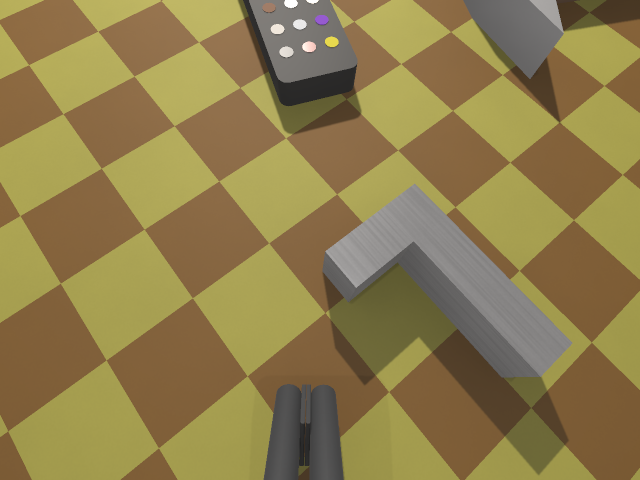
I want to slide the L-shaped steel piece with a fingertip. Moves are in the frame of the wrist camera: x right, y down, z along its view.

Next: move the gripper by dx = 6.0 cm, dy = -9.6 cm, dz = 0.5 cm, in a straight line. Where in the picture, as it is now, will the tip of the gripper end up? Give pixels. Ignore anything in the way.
(461, 151)

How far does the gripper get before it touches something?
About 4.2 cm

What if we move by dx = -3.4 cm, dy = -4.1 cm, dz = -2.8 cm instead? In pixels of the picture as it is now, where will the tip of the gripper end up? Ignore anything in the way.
(187, 309)
